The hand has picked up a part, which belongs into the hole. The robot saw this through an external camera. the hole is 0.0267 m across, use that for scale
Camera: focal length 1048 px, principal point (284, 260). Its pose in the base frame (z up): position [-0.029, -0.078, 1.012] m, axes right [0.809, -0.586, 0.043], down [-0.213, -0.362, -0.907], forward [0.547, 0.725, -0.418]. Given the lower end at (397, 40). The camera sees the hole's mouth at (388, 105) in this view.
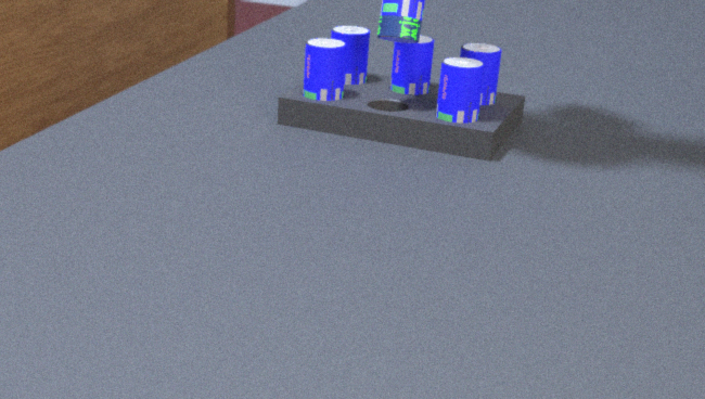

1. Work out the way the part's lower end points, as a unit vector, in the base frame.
[-0.26, -0.21, -0.94]
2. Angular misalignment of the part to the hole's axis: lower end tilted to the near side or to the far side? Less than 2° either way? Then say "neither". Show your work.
If it were straight, the part would be seen about 77° from end-on
It's seen about 97° from end-on
Its back end leans 97 - 77 = 20° to the far side, so its lower end points to the near side
Answer: Near side
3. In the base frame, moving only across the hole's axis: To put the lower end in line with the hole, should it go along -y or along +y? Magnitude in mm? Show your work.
Move right ≈ -2.2 mm, along [0.74, -0.68, 0.00]
Move to the far side ≈ 2.4 mm, along [0.68, 0.74, 0.00]
y: -2.2 × -0.68 + 2.4 × 0.74 = 3.3 mm
Answer: +y, 3.3 mm
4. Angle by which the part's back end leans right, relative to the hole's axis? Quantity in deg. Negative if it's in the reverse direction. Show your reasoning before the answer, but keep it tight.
Lower end at (397, 40)
20 mm back along its center line: (402, 7)
If it were straight, that would be at (400, 7)
The difference has a component of 1.8 px right
At about 1.64 px/mm, that's 1.8 / 1.64 = 1.1 mm
Its back end leans asin(1.1 / 20) = 3° that way, so its lower end points left
Answer: 3
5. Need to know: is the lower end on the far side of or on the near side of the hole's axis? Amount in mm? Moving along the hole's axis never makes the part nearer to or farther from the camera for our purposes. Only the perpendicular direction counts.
Unclear from this view: somewhere between 9.0 mm to the near side and 2.0 mm to the far side. I'd look again from closer, or from another side.
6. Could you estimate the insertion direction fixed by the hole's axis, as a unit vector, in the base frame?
[0.00, 0.00, -1.00]
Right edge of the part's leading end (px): (418, 42)
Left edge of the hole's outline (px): (367, 103)
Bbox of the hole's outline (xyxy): [367, 99, 409, 111]
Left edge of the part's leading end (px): (377, 37)
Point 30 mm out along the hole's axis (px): (392, 58)
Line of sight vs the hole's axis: 74°
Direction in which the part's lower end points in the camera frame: [-0.13, 0.99, 0.10]
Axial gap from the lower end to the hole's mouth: 42.3 mm
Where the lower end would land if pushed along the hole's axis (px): (391, 106)
